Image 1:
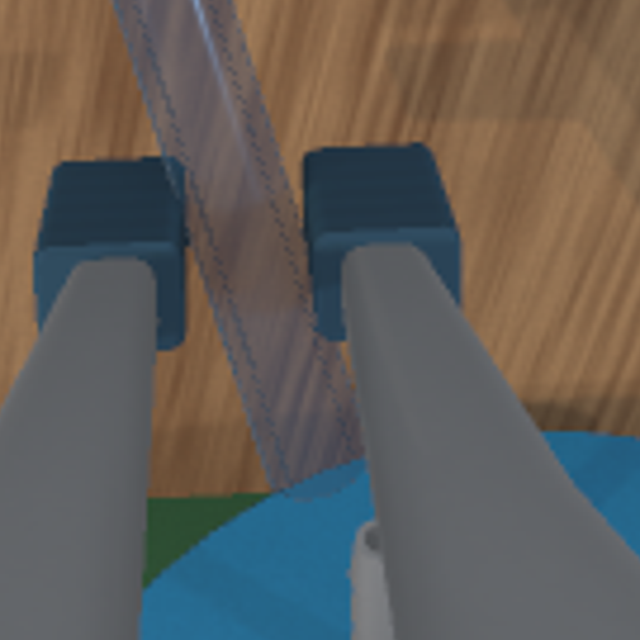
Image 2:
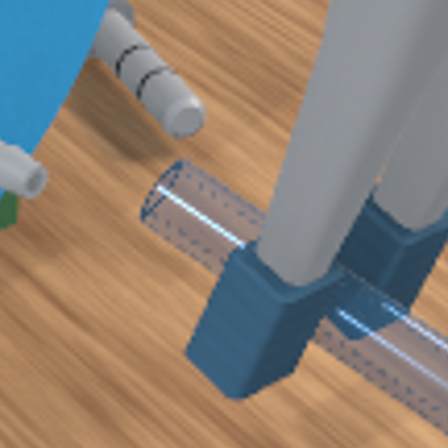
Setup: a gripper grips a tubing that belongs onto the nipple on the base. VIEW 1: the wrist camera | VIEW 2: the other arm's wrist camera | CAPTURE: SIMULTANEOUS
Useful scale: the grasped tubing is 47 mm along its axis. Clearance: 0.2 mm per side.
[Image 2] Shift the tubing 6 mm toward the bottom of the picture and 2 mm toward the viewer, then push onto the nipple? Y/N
No. Tilt the tubing's tail end 6° toward the top of the picture and 21° toward the viewer, pivoting on its leading end. Then make that move, and slide it straight on.

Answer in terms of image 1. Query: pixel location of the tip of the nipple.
x=378, y=539

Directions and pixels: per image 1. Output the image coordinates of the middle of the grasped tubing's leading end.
x=320, y=467

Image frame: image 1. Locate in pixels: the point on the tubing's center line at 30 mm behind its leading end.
x=207, y=110

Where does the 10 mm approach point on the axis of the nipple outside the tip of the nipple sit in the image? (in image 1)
x=379, y=455

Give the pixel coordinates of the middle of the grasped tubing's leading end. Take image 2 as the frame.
x=161, y=189

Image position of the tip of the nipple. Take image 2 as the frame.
x=35, y=182

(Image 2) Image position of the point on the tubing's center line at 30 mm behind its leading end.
x=397, y=351

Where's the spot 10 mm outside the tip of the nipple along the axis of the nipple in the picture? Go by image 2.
x=102, y=219

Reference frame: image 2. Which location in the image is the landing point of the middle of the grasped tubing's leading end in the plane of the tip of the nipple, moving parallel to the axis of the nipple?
x=70, y=140

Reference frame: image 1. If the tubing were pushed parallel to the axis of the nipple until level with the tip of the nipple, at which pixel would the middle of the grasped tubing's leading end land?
x=322, y=581

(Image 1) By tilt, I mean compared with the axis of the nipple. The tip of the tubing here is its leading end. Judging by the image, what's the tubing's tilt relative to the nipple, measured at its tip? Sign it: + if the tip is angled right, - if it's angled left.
15°

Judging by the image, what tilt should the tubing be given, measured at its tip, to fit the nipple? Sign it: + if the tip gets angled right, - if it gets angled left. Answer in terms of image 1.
-15°
